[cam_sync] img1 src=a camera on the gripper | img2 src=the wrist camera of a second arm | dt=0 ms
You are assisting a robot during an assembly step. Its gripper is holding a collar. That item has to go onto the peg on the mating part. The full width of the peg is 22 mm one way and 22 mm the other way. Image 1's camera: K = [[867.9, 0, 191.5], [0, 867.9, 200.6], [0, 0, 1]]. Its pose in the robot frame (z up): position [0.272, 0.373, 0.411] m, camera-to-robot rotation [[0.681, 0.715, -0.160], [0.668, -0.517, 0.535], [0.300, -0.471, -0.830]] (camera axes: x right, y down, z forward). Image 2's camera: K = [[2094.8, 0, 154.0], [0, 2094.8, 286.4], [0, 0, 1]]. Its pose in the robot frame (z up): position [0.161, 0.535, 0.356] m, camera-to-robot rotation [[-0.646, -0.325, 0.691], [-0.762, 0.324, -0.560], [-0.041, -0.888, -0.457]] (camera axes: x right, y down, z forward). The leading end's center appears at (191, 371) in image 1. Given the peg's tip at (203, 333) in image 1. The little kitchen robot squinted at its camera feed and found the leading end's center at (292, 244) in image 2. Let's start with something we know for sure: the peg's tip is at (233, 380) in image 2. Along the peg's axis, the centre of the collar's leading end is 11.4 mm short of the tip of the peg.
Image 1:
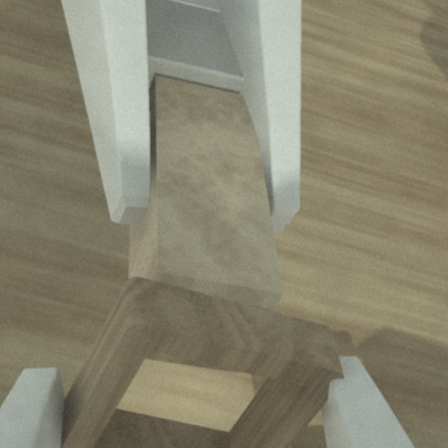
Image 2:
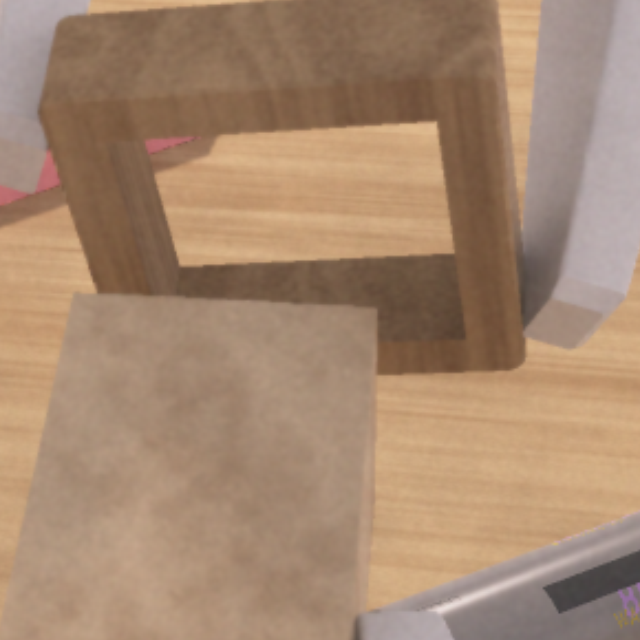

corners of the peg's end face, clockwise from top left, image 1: (166, 290), (269, 308), (236, 372), (140, 358)
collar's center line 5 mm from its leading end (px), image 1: (193, 396)
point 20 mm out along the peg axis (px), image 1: (209, 432)
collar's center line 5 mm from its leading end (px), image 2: (297, 198)
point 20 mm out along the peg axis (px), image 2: (259, 199)
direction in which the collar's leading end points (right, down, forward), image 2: [-0.11, 0.75, -0.65]
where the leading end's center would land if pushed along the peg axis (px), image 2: (279, 352)
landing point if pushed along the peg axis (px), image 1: (188, 317)
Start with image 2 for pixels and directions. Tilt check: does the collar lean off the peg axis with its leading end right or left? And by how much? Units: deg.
1 deg right
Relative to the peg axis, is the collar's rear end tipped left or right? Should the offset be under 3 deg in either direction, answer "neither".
neither
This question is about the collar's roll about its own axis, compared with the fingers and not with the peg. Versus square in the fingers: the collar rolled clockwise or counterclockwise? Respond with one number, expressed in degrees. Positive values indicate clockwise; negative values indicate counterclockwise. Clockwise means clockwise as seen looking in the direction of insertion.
25
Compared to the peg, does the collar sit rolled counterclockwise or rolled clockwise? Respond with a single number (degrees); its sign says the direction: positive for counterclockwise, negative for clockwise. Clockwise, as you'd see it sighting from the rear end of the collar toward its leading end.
-7
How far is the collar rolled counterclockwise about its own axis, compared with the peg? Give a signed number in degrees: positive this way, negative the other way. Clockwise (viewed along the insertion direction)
-7
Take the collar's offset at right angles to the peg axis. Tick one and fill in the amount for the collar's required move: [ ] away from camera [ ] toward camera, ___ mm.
Away from camera, 4 mm
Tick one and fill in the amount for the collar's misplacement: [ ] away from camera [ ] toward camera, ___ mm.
Toward camera, 4 mm
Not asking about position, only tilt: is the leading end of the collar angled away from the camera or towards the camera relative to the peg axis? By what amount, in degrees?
3 deg away
